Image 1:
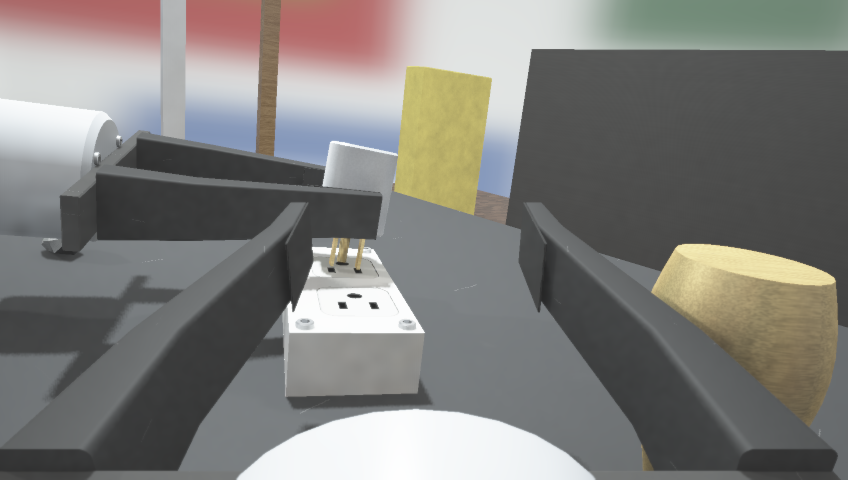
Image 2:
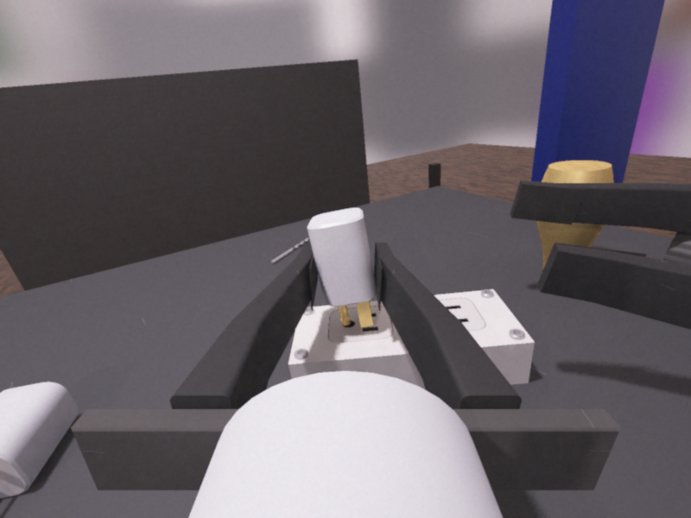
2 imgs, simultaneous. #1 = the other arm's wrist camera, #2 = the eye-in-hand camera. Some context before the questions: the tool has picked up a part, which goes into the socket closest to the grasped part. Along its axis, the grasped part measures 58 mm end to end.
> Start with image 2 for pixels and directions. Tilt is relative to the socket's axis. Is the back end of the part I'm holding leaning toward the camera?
No.
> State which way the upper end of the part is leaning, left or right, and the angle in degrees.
Left, 4 degrees
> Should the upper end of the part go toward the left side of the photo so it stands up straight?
No
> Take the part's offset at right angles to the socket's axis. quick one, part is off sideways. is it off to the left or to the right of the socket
to the left
